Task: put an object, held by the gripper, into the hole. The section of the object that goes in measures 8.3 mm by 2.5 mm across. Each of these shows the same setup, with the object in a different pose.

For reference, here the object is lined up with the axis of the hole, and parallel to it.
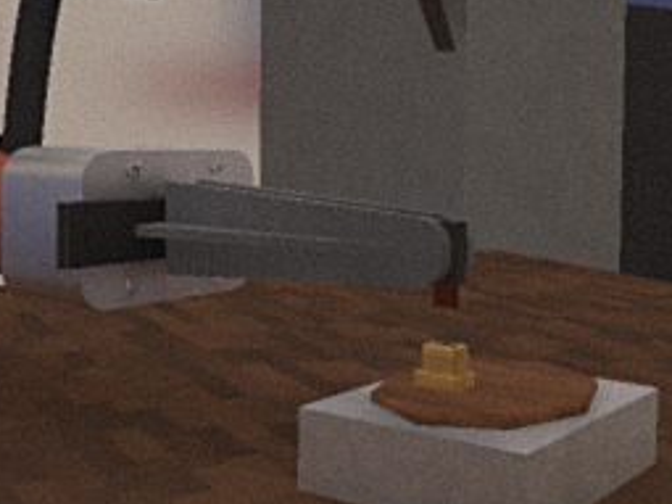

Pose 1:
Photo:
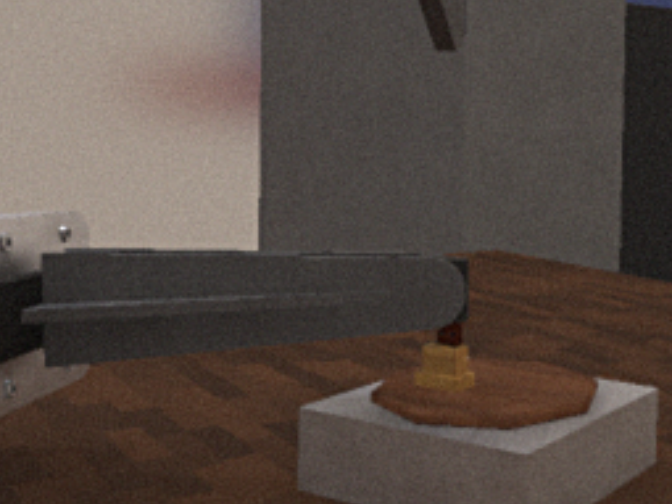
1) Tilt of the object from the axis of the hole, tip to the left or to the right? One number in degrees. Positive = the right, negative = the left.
1

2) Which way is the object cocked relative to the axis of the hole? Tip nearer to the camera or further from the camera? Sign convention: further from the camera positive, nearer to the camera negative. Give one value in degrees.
0
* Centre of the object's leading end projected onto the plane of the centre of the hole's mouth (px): (450, 345)

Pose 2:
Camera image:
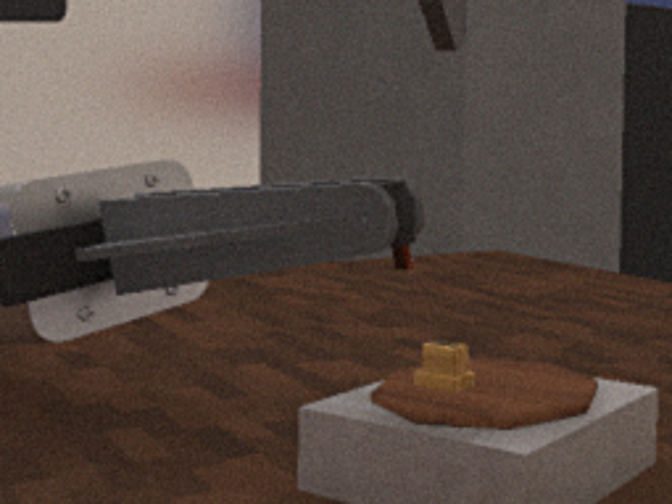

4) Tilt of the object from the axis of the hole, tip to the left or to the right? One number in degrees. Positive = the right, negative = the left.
11

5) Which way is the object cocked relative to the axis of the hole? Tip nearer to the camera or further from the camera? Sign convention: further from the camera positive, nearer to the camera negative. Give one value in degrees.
0
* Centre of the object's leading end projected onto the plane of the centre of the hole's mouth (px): (402, 347)

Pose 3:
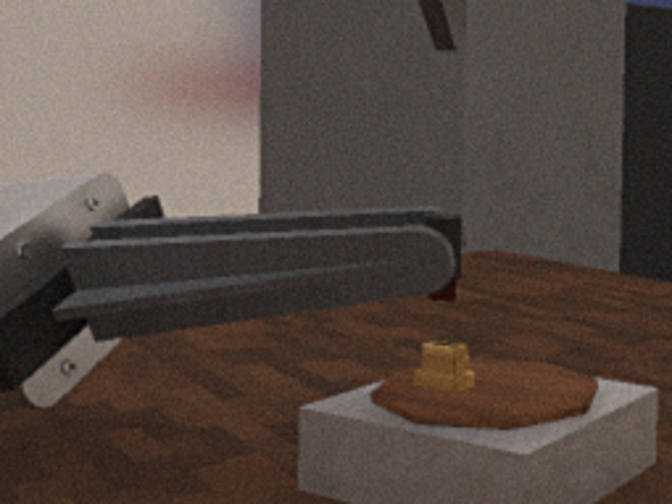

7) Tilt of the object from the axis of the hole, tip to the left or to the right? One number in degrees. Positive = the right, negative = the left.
0

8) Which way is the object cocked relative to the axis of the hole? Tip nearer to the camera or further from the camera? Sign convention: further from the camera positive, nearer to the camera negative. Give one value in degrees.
6
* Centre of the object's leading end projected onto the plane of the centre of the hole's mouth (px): (441, 343)

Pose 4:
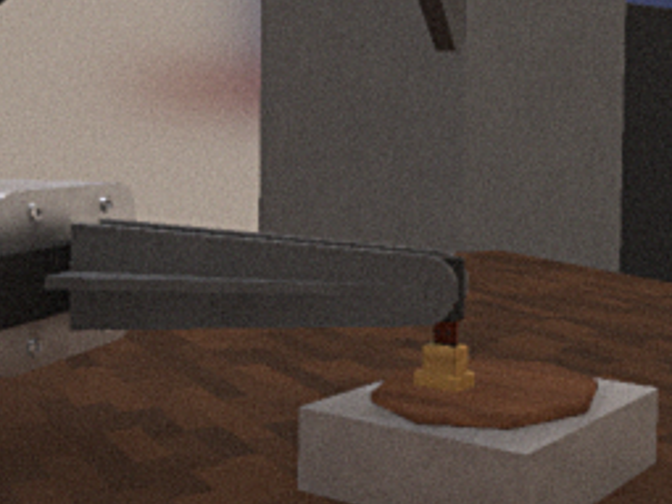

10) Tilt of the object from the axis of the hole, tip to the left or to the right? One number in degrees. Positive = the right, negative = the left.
0

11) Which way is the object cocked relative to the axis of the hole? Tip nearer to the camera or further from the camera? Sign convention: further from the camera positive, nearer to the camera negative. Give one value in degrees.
0
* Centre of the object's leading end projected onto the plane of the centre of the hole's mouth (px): (445, 344)

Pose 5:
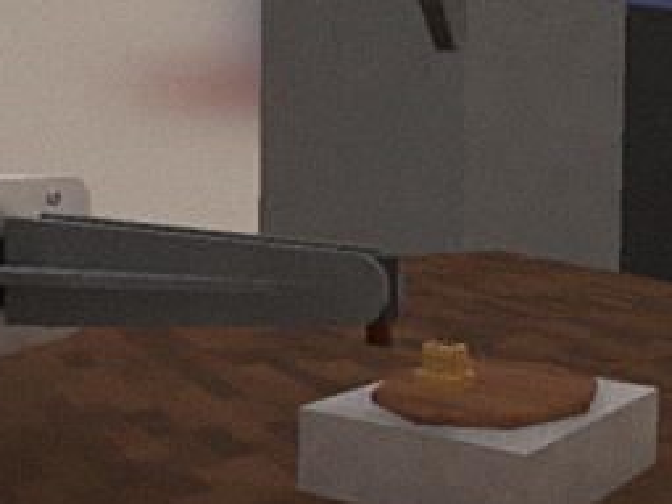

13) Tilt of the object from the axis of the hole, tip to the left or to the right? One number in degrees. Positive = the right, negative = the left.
0

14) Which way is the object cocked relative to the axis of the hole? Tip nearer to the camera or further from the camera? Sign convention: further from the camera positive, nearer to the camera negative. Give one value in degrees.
0
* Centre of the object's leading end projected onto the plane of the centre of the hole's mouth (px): (378, 354)

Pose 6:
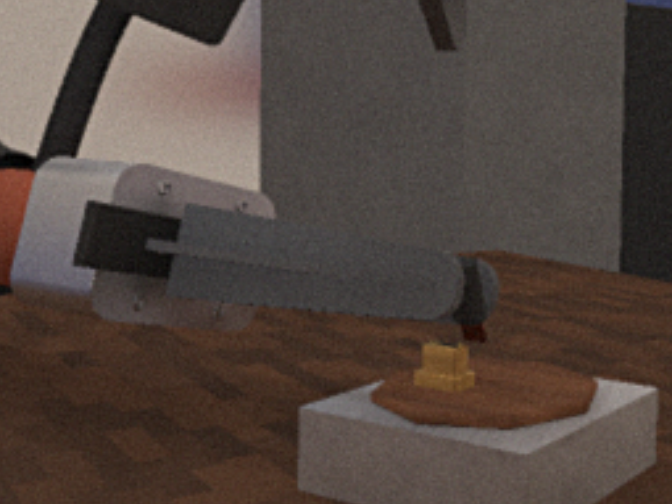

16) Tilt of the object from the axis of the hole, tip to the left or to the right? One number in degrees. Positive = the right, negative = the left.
12

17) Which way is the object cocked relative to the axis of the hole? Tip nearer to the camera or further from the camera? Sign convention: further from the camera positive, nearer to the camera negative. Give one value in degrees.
15
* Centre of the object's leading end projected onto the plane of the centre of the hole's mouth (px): (475, 341)

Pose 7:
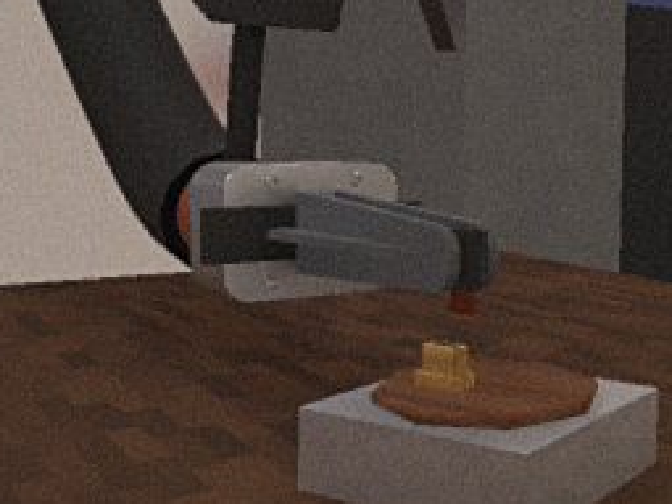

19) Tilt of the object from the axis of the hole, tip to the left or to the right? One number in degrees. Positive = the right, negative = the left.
-4

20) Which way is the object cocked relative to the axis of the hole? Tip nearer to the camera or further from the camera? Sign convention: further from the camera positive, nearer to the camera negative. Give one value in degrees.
-6
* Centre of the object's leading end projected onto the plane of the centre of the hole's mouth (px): (461, 339)
